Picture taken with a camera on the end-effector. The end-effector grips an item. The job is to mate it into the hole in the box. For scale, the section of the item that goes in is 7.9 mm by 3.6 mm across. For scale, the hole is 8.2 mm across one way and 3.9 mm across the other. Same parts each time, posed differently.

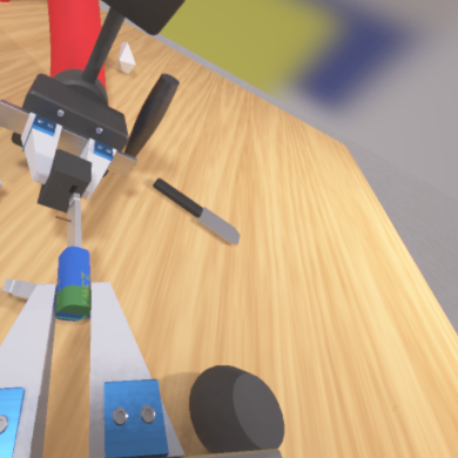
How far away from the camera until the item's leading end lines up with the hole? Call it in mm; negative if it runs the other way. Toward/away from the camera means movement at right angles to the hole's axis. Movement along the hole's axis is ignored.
+1.9
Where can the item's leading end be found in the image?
x=74, y=197
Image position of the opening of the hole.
x=73, y=189

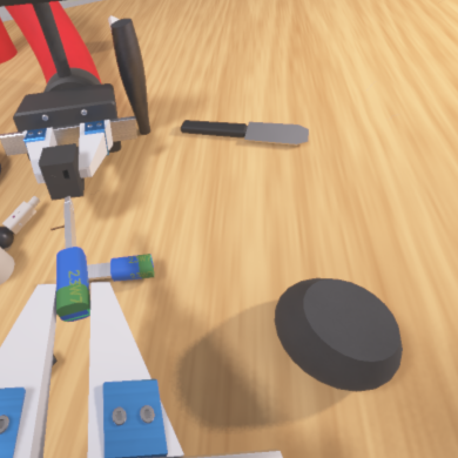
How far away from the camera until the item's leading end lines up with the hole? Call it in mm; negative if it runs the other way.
-0.6
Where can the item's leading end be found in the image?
x=68, y=200
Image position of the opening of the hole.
x=66, y=174

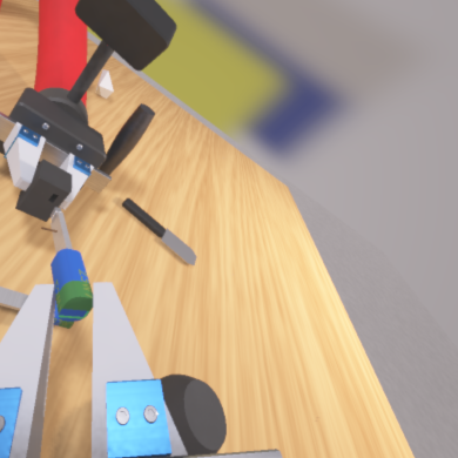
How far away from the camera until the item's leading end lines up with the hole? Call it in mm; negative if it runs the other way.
+2.9
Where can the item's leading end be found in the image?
x=55, y=211
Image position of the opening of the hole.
x=53, y=198

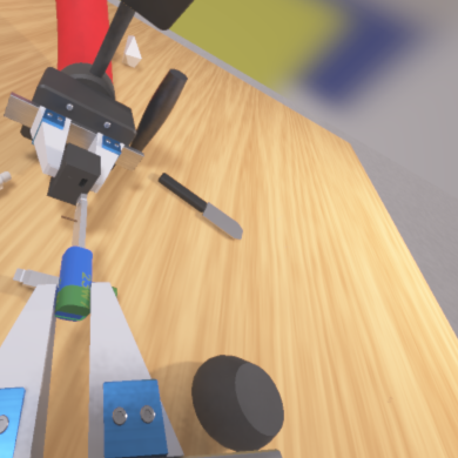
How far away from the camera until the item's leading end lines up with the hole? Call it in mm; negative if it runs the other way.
0.0
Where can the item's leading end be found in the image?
x=81, y=197
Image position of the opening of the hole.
x=82, y=182

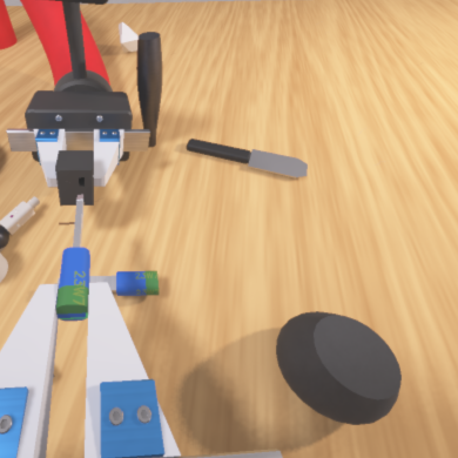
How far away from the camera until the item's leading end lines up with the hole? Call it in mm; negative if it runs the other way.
0.0
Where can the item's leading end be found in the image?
x=80, y=198
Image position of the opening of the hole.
x=81, y=181

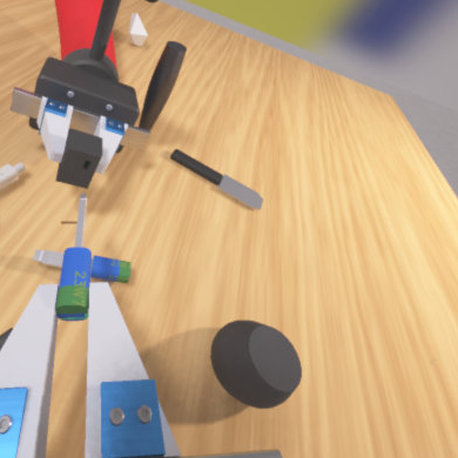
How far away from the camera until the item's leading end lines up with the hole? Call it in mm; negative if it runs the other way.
-3.1
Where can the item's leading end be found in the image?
x=83, y=197
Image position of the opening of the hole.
x=86, y=165

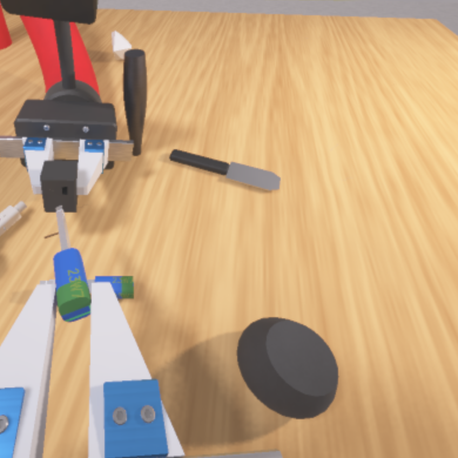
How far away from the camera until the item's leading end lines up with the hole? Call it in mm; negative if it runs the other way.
+4.4
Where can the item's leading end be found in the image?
x=60, y=210
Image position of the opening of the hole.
x=64, y=190

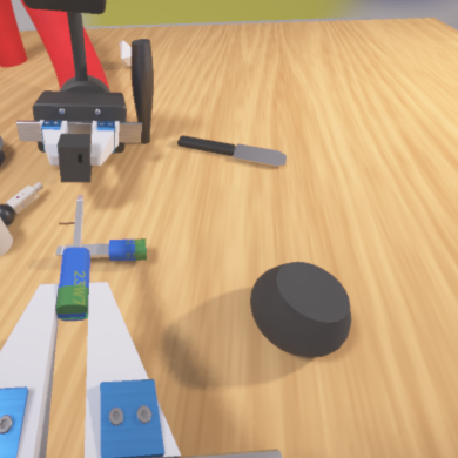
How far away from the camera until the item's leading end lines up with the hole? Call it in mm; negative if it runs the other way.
-0.5
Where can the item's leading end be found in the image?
x=80, y=198
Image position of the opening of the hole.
x=79, y=158
